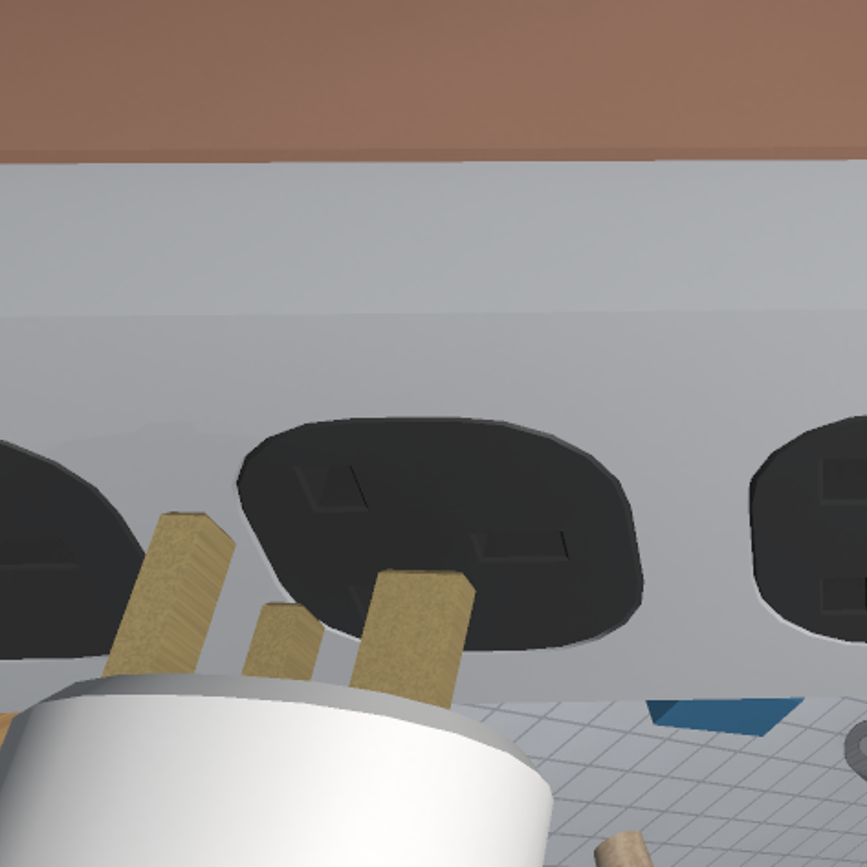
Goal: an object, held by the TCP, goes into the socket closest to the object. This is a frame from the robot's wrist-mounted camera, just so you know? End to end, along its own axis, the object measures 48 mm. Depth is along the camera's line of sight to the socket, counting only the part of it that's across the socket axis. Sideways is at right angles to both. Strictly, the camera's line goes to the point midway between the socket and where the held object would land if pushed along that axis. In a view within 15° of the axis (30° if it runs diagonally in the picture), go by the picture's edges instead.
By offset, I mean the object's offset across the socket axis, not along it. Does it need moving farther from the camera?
Yes.

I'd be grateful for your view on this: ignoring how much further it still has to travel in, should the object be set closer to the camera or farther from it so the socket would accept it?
farther

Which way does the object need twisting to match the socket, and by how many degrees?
Clockwise, 3°

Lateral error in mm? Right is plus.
-9 mm

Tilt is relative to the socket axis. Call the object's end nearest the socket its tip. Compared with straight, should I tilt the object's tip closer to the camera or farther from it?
Farther from the camera.

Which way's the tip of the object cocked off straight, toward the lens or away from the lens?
Toward

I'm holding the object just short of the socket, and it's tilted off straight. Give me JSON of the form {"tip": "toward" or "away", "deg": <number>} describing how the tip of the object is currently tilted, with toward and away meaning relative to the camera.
{"tip": "toward", "deg": 11}
